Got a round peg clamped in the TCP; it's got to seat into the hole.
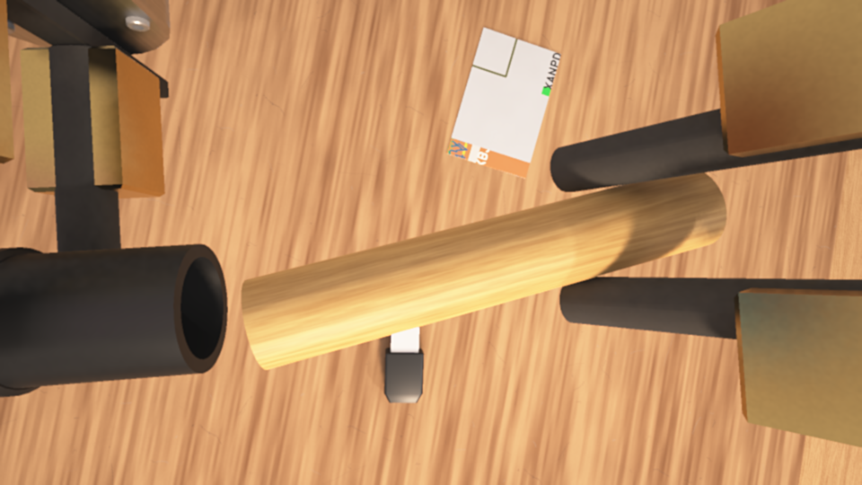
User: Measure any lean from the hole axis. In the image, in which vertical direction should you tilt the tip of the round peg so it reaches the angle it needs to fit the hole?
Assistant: Up
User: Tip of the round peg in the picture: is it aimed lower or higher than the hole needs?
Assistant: lower
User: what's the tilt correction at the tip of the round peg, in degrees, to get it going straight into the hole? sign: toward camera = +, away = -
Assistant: -3°
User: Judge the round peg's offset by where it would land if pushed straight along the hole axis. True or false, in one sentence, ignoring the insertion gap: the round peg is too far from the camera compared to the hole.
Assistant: False, it is not too far from the camera.
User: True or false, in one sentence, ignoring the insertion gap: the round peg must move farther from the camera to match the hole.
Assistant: True, it must move farther from the camera.
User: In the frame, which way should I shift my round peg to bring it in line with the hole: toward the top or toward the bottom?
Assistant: top
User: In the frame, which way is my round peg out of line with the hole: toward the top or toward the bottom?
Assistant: bottom
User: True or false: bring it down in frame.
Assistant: False
